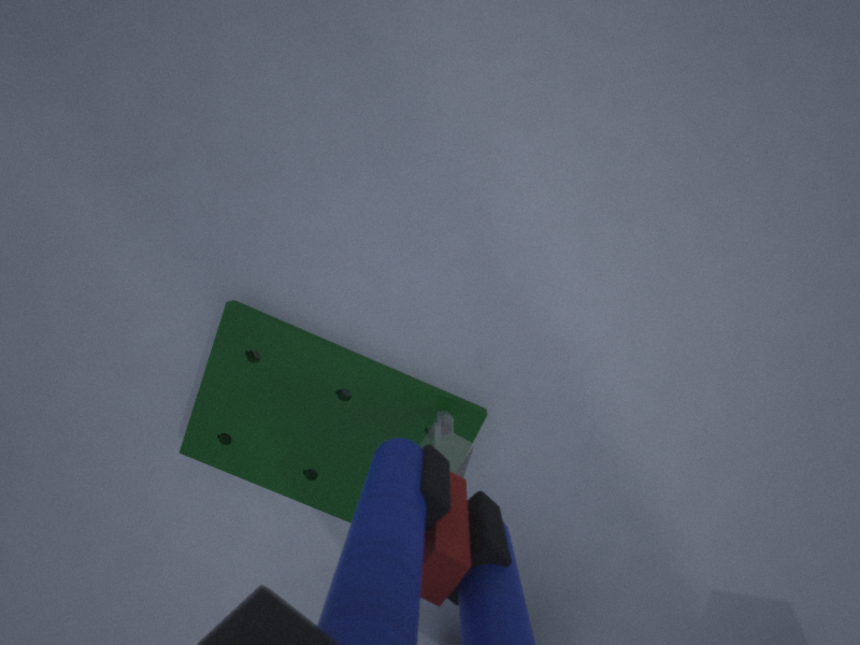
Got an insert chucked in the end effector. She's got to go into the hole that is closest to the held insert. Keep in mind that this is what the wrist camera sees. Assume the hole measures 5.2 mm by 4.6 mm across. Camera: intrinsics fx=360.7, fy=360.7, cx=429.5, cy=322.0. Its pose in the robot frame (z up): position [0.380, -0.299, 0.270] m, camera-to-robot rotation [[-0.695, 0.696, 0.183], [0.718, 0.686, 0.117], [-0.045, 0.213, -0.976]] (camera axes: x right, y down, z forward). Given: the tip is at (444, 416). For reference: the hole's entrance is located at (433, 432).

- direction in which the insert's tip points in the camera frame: [0.06, -0.26, 0.96]
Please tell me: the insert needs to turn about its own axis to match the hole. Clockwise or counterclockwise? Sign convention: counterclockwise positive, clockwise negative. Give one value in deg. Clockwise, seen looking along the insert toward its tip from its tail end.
6
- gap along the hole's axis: 3.0 mm
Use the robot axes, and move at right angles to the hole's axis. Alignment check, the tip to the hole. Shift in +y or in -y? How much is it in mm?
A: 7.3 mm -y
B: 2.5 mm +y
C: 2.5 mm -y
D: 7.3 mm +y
B
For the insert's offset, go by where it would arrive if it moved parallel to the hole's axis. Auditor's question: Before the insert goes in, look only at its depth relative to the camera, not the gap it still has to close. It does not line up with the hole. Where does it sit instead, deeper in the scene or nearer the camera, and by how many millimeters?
Nearer the camera, 7.6 mm
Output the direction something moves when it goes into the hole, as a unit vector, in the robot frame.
[0.00, 0.00, -1.00]
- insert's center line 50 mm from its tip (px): (438, 555)
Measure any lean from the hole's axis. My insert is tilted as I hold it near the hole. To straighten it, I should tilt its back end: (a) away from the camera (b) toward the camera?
b
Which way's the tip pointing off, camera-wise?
Toward the camera.
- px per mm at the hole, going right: 3.0
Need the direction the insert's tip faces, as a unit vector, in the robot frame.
[-0.04, -0.02, -1.00]
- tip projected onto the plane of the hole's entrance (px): (444, 412)
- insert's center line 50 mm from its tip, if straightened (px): (443, 546)
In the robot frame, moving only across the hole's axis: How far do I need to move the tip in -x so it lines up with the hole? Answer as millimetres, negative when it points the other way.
-8.0
